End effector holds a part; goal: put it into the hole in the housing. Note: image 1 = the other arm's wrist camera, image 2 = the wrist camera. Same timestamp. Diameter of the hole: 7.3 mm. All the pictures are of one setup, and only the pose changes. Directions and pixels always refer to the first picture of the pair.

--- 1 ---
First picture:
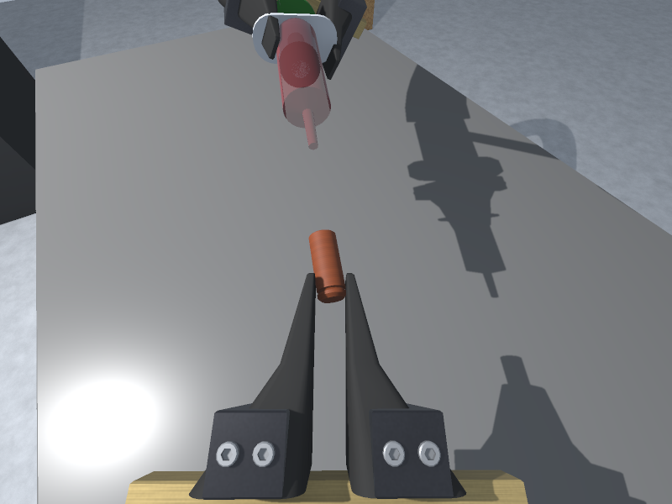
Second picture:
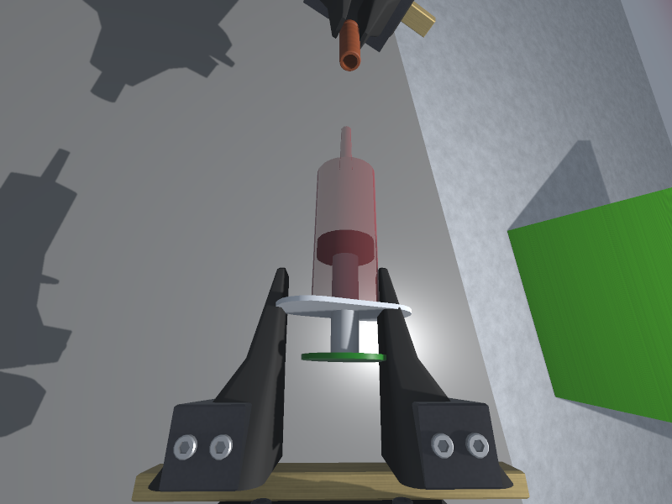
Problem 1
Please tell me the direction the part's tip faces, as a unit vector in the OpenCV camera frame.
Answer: [0.16, 0.89, -0.42]

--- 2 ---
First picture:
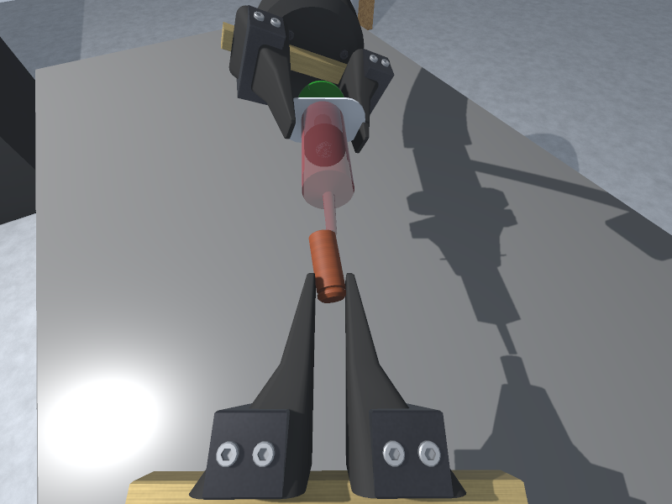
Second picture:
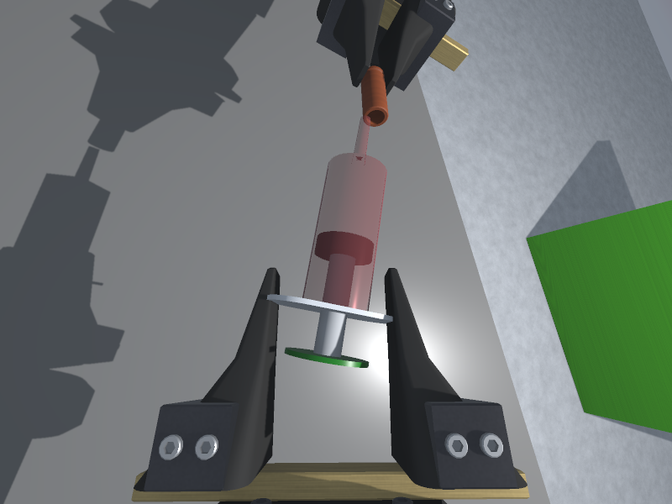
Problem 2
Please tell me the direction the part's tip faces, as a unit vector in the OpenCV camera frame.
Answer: [0.07, 0.81, -0.58]

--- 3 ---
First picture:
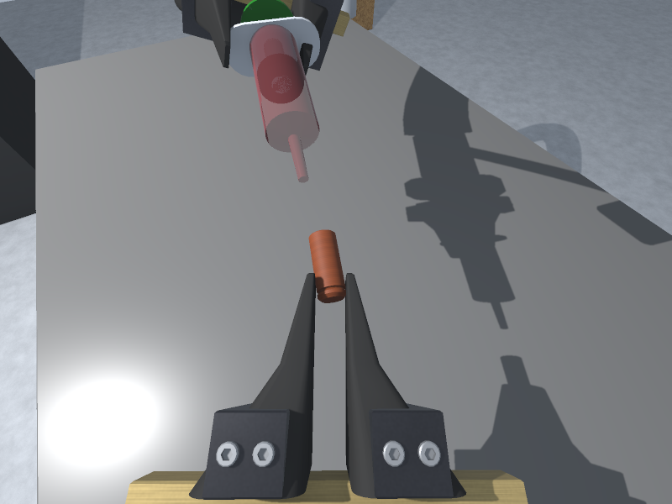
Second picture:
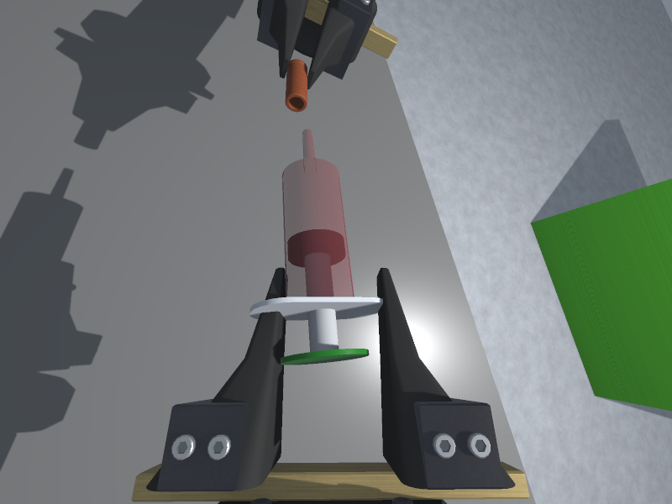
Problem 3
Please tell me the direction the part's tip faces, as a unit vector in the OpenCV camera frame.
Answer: [0.23, 0.90, -0.36]

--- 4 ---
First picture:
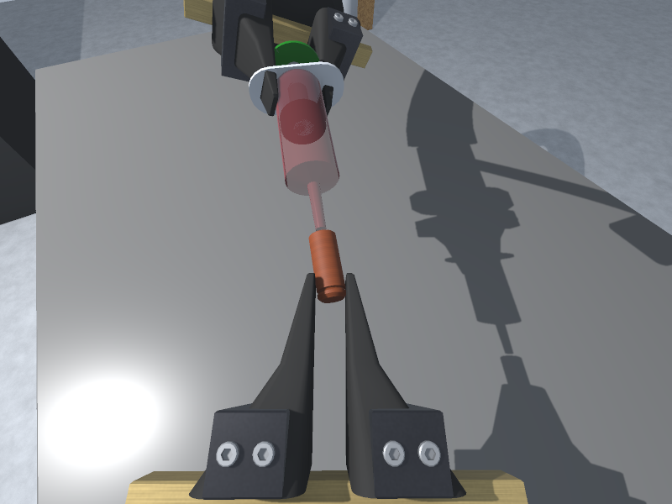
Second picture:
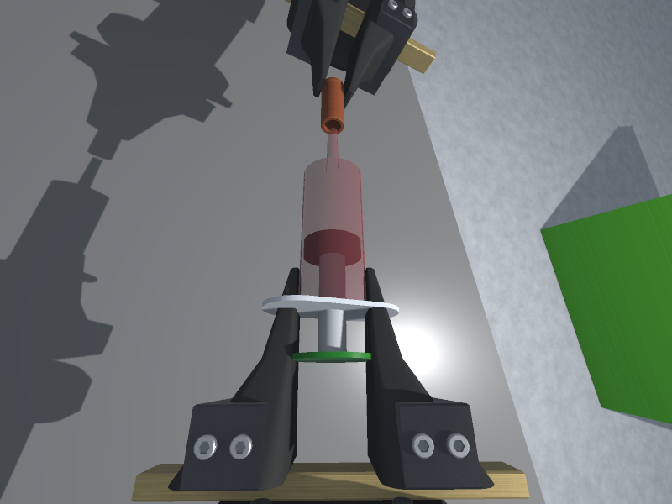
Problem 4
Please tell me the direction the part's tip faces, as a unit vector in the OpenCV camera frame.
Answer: [0.17, 0.90, -0.40]

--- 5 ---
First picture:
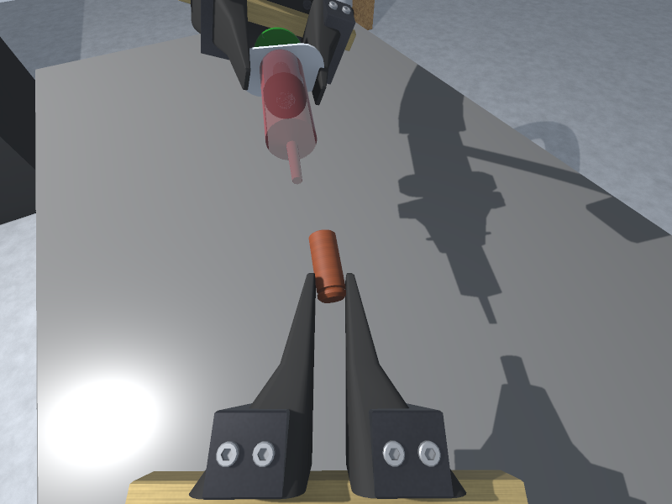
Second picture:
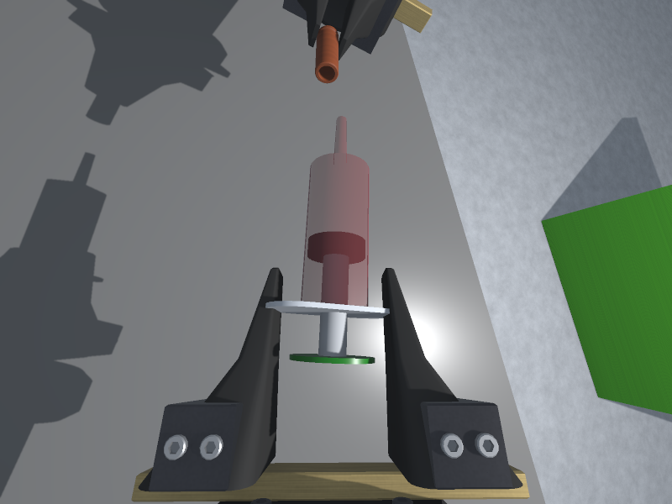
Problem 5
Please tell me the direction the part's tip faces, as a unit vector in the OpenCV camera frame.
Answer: [0.17, 0.86, -0.48]

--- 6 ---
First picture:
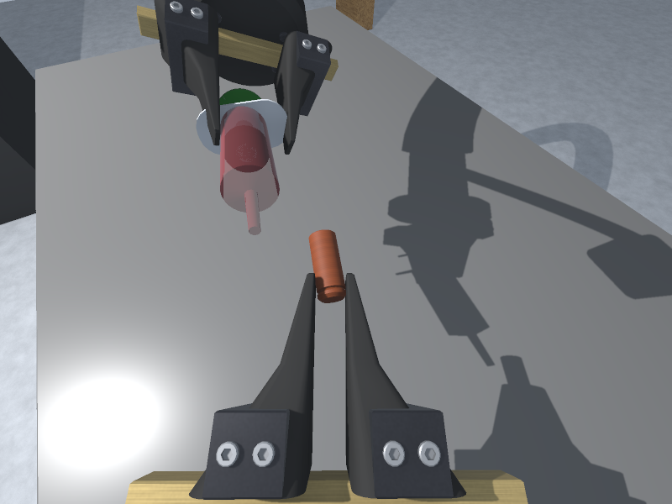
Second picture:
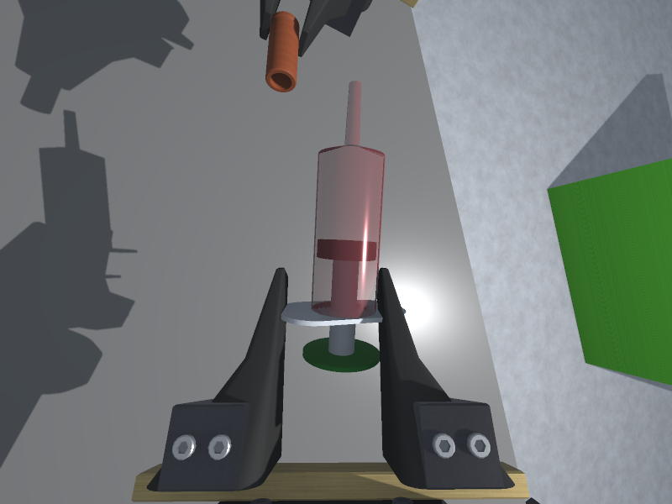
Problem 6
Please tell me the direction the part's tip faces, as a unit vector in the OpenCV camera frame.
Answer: [0.24, 0.72, -0.65]
